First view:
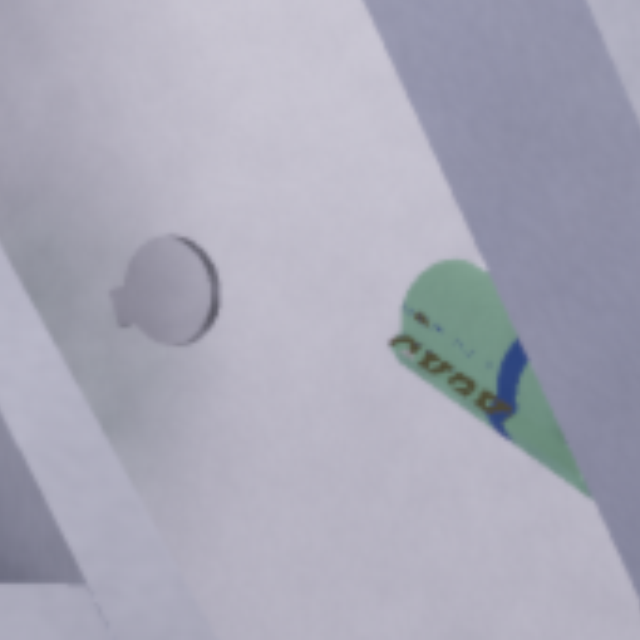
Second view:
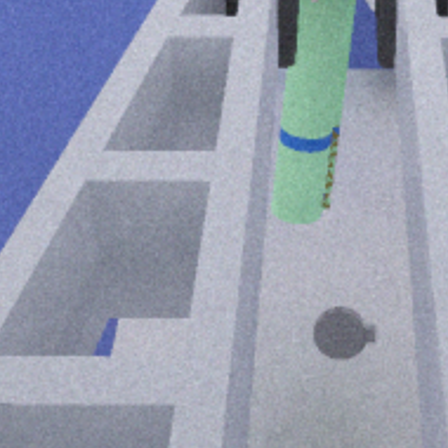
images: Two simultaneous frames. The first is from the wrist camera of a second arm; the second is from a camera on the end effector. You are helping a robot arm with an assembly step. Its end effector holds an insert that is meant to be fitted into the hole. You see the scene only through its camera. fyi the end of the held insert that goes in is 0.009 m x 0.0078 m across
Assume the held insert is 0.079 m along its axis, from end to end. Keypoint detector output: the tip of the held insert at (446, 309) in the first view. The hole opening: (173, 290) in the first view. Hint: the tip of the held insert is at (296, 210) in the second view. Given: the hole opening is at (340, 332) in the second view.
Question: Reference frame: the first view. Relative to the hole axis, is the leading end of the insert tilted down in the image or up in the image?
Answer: Up

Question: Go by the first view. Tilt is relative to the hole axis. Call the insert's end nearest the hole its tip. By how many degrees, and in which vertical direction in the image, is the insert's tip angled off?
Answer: 23.1° up

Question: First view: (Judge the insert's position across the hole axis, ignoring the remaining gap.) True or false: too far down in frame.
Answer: True

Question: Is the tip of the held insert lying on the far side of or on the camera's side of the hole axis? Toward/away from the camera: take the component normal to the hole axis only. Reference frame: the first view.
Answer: Far side

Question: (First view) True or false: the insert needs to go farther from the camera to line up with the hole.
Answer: False

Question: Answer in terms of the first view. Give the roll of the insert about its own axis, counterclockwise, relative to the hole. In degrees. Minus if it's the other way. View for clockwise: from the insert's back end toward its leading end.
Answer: +25.1

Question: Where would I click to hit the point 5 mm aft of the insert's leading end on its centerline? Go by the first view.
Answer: (489, 337)

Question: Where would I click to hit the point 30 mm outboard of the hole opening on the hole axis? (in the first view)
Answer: (392, 285)

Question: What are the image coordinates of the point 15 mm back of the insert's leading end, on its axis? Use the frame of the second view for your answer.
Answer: (308, 115)

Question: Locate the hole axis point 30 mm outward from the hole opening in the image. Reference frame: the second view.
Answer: (346, 208)

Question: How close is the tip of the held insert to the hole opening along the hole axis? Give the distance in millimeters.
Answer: 24.8 mm

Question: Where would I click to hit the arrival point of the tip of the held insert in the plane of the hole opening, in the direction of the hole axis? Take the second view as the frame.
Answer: (295, 310)

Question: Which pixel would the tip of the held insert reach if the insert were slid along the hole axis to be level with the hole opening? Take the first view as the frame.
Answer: (260, 310)

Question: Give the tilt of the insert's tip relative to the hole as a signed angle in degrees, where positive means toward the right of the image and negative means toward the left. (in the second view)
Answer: -5.0°

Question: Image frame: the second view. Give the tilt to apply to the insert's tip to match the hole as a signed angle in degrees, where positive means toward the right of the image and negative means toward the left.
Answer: +5.0°
